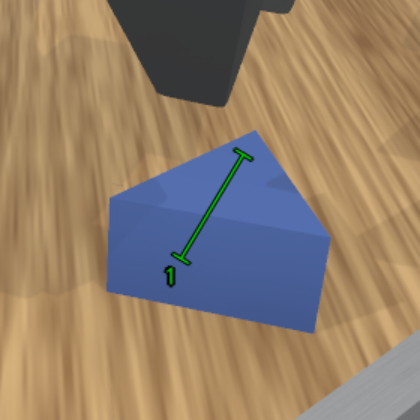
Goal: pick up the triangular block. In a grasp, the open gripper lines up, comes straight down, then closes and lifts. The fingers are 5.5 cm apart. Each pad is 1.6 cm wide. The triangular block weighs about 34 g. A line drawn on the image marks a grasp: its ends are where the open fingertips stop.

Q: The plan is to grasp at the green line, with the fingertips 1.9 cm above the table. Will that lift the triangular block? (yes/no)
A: yes
